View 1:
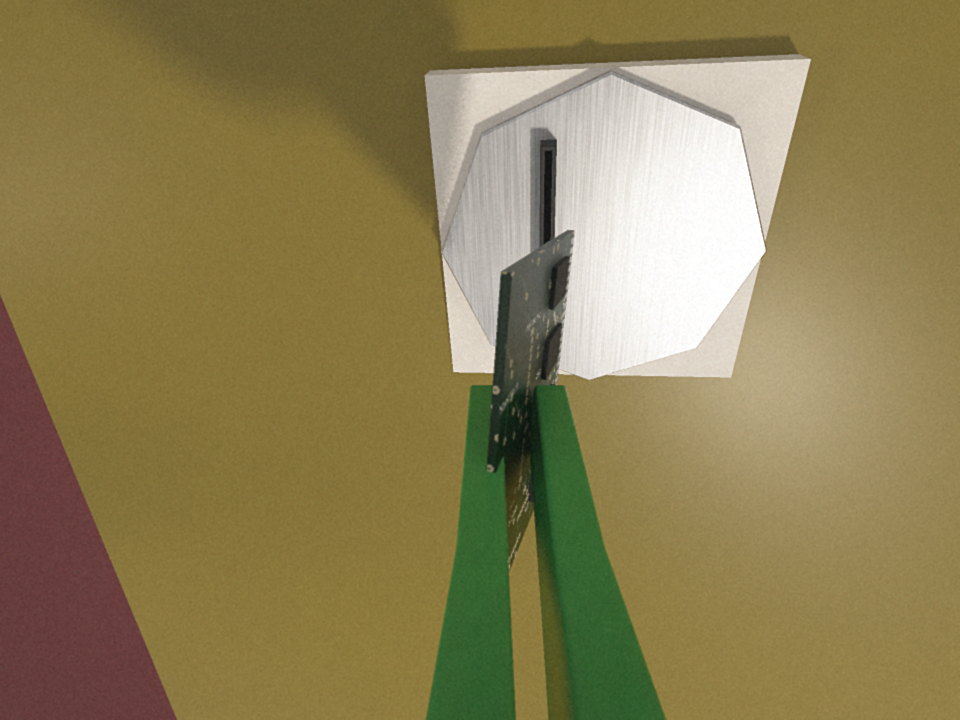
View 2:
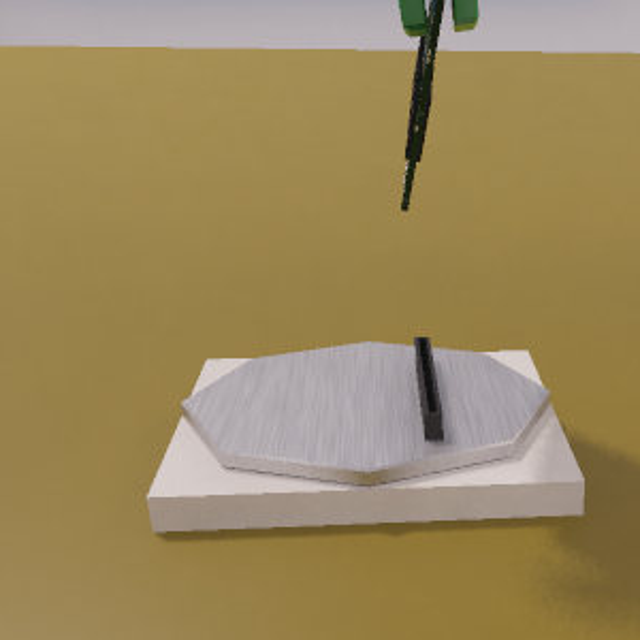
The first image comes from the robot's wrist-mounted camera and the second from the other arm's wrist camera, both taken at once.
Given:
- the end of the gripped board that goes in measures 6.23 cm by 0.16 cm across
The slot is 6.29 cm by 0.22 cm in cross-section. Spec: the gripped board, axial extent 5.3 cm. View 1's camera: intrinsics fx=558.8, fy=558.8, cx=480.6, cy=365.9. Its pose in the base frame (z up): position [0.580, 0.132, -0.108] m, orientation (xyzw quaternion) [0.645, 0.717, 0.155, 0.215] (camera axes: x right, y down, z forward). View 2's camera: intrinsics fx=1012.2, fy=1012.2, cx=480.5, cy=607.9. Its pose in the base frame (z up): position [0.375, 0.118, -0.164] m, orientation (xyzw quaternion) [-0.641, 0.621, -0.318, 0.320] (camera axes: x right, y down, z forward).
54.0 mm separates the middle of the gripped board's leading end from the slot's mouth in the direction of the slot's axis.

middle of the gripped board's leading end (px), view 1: (556, 364)
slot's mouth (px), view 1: (546, 255)
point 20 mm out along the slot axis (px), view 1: (546, 284)
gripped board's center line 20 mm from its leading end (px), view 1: (538, 396)
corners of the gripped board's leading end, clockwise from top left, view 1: (567, 234), (574, 235), (546, 475), (540, 474)
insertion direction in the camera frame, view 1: [0.10, -0.57, 0.81]
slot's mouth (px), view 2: (427, 371)
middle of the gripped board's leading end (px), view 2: (409, 155)
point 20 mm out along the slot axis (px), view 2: (425, 297)
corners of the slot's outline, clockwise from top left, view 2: (418, 338), (425, 338), (437, 411), (428, 411)
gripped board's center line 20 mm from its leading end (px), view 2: (424, 71)
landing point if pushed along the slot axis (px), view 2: (416, 367)
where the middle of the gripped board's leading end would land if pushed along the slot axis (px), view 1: (555, 266)
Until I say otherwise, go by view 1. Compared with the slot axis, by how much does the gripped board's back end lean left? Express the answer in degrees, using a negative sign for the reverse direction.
11
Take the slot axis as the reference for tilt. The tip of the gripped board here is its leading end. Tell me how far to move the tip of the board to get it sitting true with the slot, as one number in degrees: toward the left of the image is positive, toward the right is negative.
11°
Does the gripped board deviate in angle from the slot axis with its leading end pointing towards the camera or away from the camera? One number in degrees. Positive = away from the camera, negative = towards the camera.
16
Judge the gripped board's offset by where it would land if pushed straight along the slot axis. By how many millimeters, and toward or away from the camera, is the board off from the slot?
3.9 mm away from the camera.
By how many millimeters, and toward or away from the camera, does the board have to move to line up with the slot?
3.9 mm toward the camera.
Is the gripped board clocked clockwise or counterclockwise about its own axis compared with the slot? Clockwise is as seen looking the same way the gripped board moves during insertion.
clockwise
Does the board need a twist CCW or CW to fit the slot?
It needs a 3° twist CCW.
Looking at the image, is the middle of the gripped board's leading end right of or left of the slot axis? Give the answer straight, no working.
right
